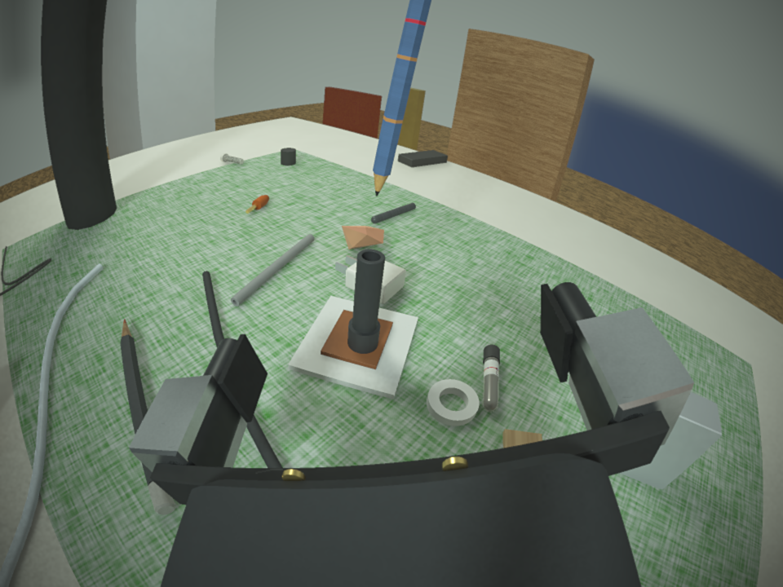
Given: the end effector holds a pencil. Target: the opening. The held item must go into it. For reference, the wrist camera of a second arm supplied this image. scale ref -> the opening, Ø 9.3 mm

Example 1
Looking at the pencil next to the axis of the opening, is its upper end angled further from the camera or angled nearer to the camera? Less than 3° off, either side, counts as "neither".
neither

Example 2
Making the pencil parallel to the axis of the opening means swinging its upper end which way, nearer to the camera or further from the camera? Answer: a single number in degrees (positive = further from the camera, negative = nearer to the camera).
1

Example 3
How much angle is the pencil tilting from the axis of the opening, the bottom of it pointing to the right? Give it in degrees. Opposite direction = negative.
-5

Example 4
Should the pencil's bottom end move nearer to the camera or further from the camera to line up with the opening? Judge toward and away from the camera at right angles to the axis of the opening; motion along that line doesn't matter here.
nearer

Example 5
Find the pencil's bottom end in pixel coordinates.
(376, 195)

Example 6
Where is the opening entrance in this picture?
(371, 255)

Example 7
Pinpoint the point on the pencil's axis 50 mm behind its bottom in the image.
(399, 88)

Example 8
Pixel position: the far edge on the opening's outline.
(371, 251)

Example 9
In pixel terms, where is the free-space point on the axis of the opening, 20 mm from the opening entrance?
(375, 219)

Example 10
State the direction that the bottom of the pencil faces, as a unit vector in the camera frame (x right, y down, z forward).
[-0.20, 0.77, 0.60]

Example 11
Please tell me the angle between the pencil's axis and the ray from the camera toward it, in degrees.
67°

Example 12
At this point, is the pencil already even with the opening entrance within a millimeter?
no

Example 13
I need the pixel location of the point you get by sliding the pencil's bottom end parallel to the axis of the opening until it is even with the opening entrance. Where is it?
(370, 253)

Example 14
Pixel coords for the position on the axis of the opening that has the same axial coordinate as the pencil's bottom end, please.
(377, 197)

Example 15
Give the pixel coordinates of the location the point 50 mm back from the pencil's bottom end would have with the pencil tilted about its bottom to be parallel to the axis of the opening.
(389, 86)
